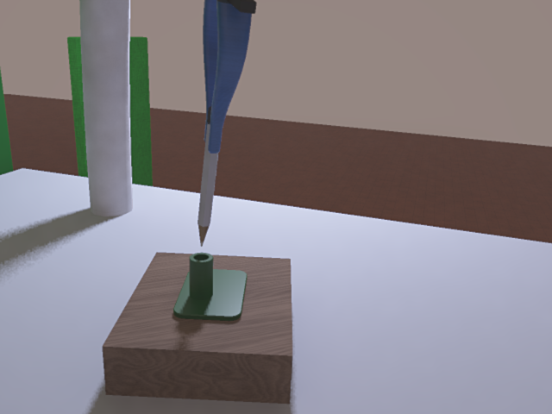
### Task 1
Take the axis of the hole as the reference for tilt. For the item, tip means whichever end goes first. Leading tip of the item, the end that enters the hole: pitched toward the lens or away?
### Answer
Away

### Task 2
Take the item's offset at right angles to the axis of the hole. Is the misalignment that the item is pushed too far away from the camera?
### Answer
Yes

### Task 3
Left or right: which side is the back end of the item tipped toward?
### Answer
Right

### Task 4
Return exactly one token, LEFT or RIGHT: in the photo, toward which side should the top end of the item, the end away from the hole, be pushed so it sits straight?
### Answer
LEFT

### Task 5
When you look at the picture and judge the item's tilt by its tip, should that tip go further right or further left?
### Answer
The tip should go further right.
